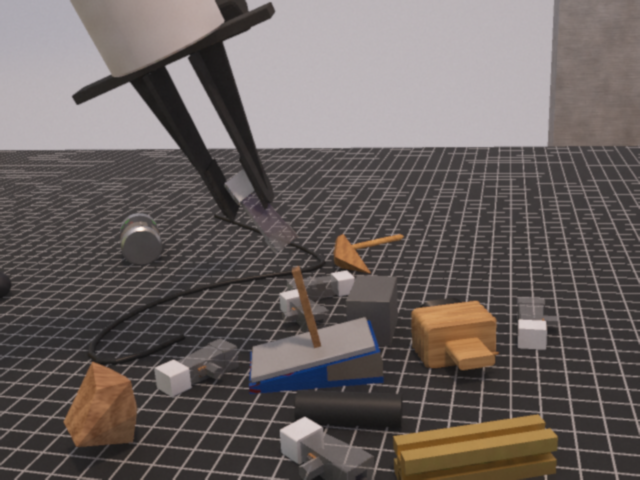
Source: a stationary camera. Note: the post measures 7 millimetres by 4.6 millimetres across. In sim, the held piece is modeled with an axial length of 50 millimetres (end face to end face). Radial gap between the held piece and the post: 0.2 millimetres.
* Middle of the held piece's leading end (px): (286, 245)
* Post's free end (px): (295, 268)
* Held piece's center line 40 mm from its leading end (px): (244, 191)
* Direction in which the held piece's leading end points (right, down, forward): [0.62, 0.79, 0.06]
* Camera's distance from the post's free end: 42.8 cm
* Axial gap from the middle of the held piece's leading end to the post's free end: 16.1 mm
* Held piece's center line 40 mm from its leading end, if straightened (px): (268, 181)
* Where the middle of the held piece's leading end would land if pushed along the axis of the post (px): (293, 269)
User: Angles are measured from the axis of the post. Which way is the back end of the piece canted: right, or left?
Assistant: It's canted left.
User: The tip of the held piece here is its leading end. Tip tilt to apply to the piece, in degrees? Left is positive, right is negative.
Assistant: +22°
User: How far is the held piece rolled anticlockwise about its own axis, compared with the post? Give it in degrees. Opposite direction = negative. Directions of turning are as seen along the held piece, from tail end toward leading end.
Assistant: 15
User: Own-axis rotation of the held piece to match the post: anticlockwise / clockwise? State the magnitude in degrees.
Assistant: Clockwise, 15°
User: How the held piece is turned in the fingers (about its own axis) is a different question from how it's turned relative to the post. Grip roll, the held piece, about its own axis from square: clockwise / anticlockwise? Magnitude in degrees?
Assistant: Anticlockwise, 25°
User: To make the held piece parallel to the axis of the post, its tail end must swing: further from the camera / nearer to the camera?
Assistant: Nearer
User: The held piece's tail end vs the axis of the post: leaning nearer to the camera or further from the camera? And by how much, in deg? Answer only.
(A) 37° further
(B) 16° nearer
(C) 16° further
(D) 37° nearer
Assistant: C
